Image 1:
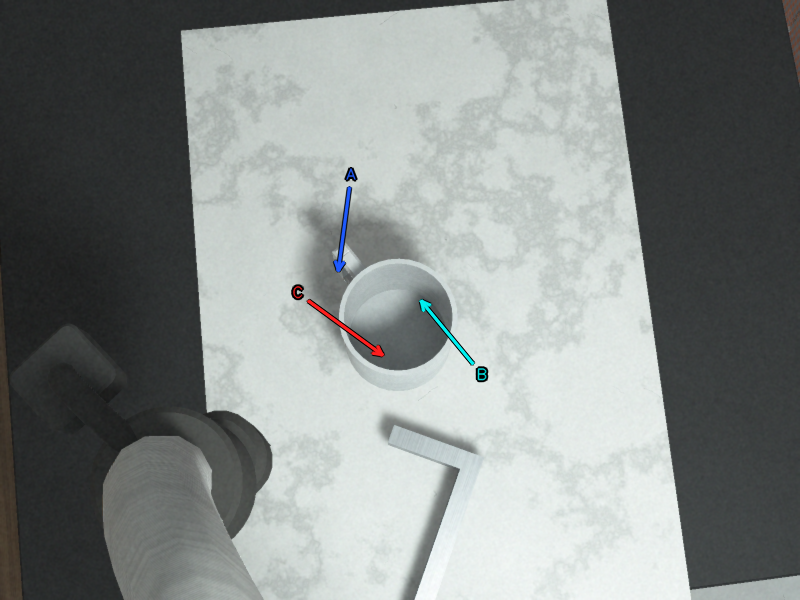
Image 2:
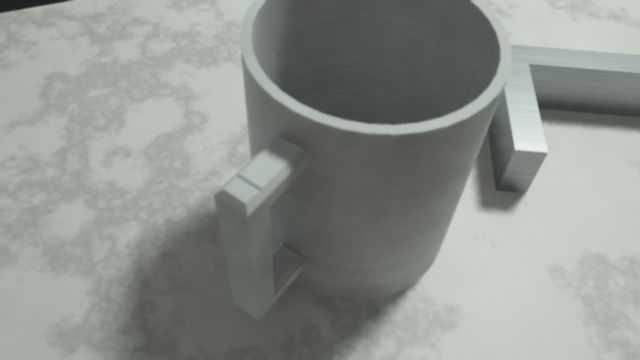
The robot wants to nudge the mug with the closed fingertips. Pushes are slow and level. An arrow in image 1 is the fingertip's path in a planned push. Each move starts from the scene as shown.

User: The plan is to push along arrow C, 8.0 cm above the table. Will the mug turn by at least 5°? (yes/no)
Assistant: yes

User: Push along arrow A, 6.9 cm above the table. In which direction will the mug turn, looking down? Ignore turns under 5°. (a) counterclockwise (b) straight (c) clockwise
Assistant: a
